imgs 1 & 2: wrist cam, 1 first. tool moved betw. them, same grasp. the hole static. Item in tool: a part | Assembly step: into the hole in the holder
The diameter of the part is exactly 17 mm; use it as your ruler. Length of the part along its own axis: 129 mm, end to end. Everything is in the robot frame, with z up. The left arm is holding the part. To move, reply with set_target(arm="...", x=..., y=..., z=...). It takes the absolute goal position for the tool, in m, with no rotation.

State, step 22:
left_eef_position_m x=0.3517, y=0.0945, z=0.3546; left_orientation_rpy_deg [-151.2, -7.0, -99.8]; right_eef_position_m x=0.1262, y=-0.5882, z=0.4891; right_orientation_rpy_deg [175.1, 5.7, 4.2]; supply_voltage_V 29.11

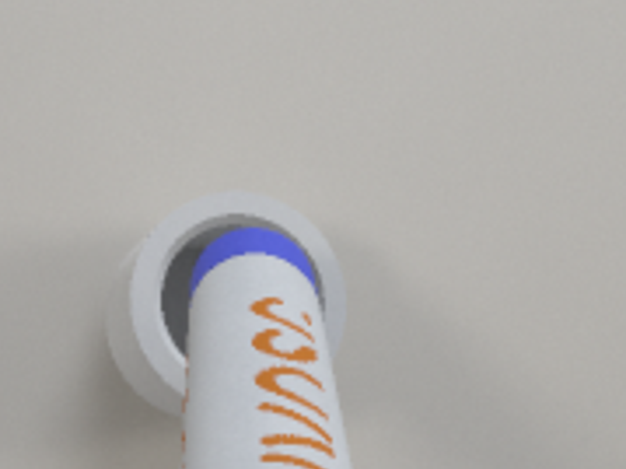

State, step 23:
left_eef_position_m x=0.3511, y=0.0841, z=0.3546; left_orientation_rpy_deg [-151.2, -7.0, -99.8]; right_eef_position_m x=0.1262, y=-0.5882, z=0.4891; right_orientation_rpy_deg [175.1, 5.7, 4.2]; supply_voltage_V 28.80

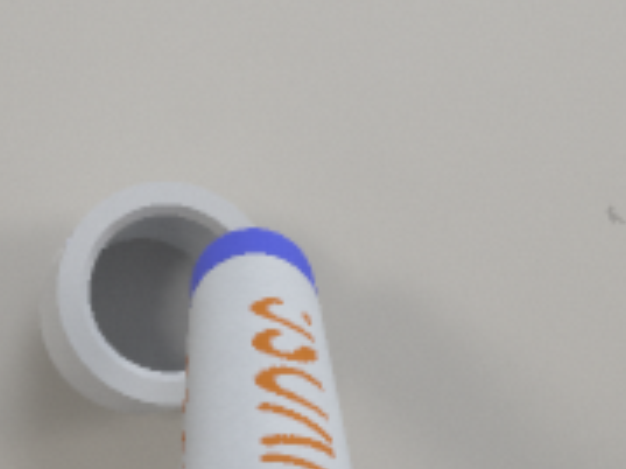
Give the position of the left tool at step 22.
x=0.3517, y=0.0945, z=0.3546
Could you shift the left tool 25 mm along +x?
set_target(arm="left", x=0.3761, y=0.0841, z=0.3546)
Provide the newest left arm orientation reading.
[-151.2, -7.0, -99.8]
